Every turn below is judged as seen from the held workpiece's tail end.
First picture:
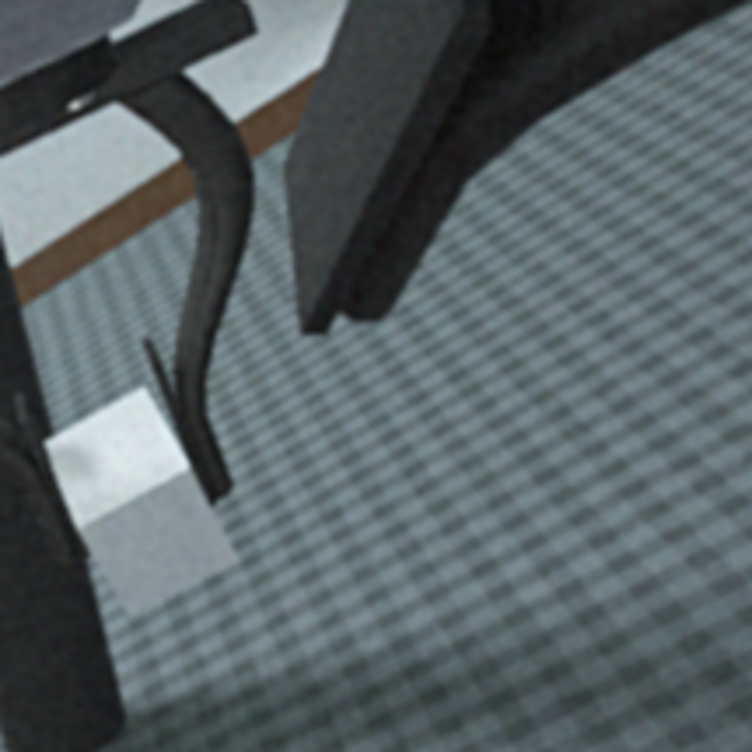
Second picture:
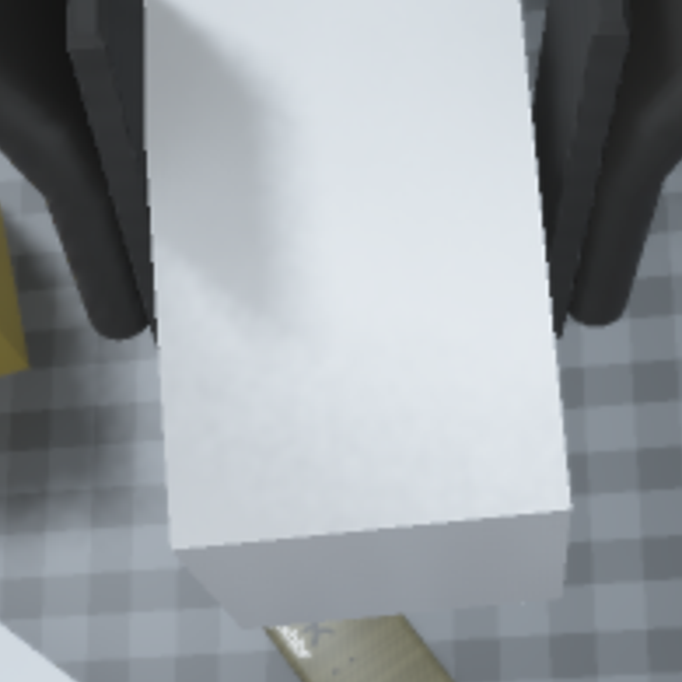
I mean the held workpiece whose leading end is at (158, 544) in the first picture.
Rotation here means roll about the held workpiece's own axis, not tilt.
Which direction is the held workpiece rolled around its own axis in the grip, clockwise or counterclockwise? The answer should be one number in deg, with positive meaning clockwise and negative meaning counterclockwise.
5
